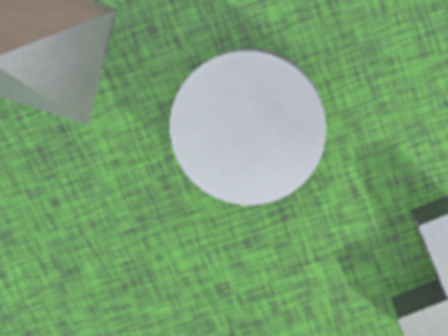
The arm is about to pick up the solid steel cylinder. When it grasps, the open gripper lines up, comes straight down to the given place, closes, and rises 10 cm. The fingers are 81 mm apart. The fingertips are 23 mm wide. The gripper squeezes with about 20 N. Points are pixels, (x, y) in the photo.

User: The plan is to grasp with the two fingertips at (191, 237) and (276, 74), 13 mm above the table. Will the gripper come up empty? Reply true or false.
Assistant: true
